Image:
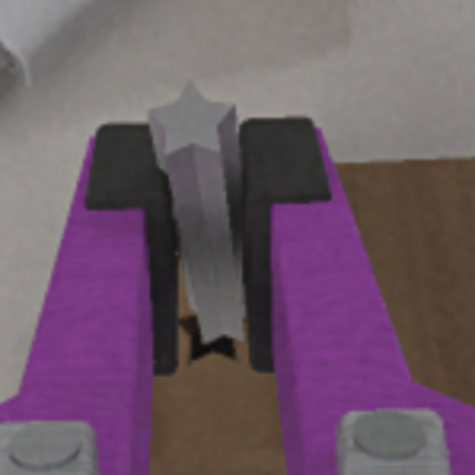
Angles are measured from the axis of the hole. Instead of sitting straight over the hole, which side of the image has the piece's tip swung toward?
Right

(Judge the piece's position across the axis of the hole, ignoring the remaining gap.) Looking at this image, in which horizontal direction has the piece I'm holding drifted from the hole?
To the right.

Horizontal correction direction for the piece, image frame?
left

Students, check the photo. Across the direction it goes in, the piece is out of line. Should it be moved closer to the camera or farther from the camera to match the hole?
Farther

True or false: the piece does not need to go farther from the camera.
False

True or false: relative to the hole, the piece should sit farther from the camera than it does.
True
